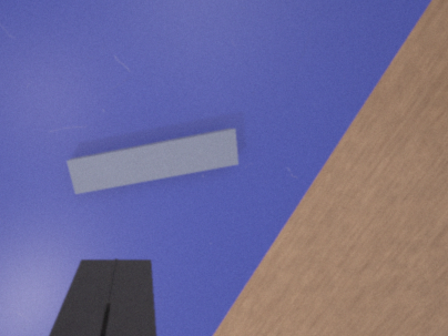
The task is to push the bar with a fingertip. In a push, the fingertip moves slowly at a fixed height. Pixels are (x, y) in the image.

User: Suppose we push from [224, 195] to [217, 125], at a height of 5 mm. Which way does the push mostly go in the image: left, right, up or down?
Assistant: up

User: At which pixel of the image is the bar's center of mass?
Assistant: [152, 161]

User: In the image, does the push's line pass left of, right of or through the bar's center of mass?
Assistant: Right of it

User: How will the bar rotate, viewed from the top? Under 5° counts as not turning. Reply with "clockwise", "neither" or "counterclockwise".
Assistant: counterclockwise
